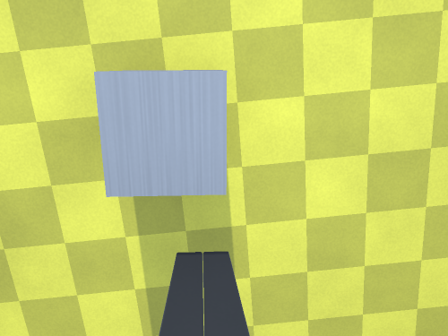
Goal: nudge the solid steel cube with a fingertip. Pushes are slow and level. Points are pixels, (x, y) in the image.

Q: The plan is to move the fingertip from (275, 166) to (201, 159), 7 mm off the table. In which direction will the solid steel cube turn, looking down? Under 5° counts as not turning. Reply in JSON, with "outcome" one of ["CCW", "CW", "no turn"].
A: {"outcome": "CW"}
